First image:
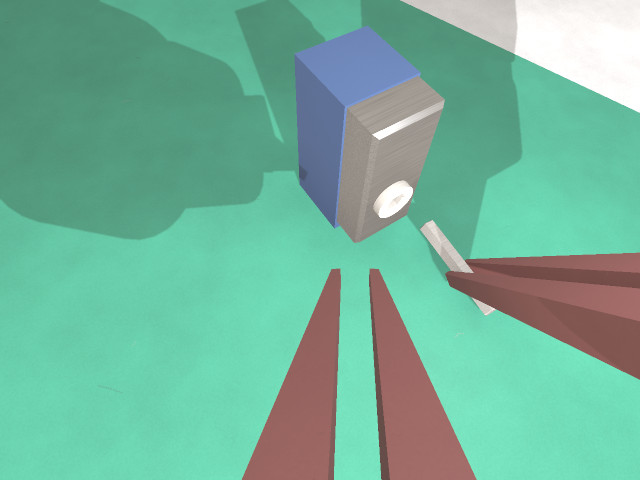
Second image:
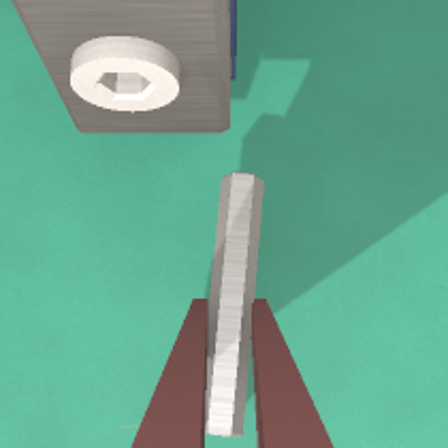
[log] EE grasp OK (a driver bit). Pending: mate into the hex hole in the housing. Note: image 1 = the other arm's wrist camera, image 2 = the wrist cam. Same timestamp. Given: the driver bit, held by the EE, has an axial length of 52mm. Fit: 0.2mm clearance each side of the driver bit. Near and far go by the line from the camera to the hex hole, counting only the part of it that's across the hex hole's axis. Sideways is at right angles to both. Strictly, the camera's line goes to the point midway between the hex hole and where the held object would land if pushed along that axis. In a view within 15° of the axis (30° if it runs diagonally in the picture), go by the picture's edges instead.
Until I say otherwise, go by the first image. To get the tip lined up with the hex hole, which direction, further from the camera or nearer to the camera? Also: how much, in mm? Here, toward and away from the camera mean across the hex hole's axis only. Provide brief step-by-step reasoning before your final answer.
The first image: tip at x=426, y=225, hex hole at x=395, y=202
The second image: tip at x=243, y=178, hex hole at x=124, y=86
Let g be the gap along the axis, d the offset away from the first image's camera, and s the offset to the right in the first image
s ≈ 3.5 mm
In the first image it looks 18.6 mm out along the axis: 0.93 g + 0.38 d = 18.6
In the second image it looks 25.4 mm across the axis (right is positive): 0.67 d + 0.74 s = 25.4
Solving: g = 6.1 mm, d = 34.0 mm
Answer: nearer, 34.0 mm
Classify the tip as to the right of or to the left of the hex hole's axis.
right
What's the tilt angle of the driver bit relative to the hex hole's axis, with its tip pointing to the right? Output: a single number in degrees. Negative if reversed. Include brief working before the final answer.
Tip at x=426, y=225
50 mm back along its center line: x=489, y=307
If it were straight, that would be at x=497, y=302
The difference has a component of 8.9 px to the left
At about 2.22 px/mm, that's 8.9 / 2.22 = 4.0 mm
Its tail end leans asin(4.0 / 50) = 5° that way, so its tip points to the right
Answer: +5
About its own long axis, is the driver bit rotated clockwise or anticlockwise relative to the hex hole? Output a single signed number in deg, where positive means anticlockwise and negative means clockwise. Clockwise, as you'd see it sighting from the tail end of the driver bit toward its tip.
-1
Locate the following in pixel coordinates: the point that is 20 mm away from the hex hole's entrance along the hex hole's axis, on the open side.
x=425, y=235
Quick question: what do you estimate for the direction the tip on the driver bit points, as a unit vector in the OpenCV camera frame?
[-0.49, -0.77, 0.40]
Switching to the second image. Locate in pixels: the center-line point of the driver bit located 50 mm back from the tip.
x=220, y=424
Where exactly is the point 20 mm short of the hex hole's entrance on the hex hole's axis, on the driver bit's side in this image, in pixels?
x=118, y=194
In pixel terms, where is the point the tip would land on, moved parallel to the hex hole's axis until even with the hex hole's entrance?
x=243, y=150
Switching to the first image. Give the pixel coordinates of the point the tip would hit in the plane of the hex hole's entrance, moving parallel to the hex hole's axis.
x=418, y=216
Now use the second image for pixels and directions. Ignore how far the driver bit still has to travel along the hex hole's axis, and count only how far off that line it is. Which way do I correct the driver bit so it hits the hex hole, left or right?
left
